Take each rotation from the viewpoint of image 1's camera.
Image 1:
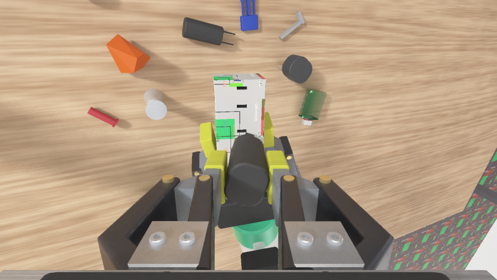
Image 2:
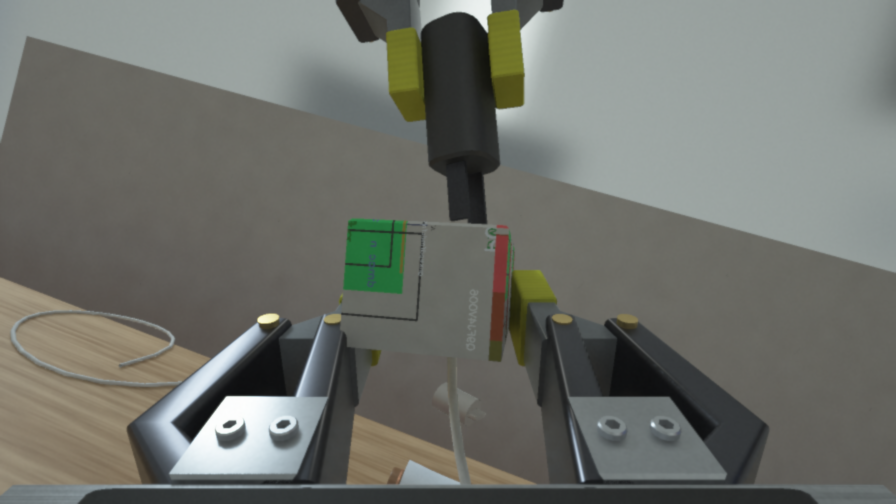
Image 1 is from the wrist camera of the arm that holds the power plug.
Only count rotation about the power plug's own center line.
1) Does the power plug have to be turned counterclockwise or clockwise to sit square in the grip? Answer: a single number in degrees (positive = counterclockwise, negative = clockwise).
19
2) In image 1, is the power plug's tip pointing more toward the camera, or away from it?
Away
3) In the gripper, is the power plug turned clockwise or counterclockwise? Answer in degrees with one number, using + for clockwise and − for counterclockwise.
19
